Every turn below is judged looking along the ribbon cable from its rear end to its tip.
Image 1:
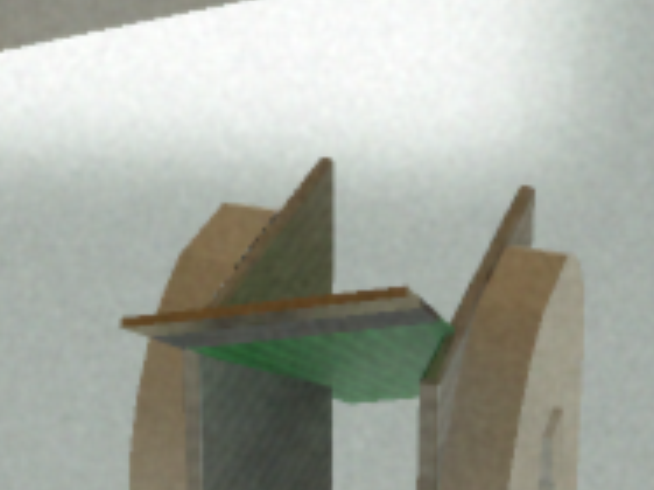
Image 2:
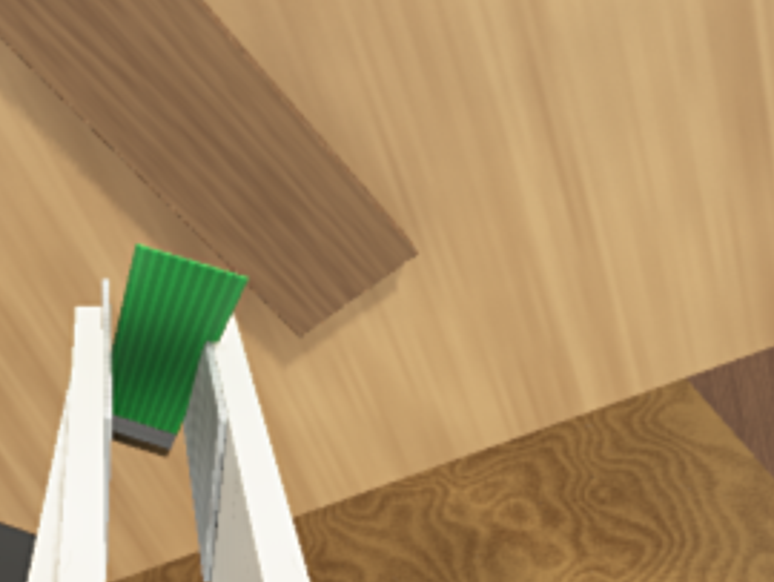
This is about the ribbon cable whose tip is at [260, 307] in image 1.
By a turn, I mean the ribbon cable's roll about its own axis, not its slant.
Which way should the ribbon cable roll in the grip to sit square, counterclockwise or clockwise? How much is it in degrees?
16 deg counterclockwise
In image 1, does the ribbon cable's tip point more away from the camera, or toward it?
Toward
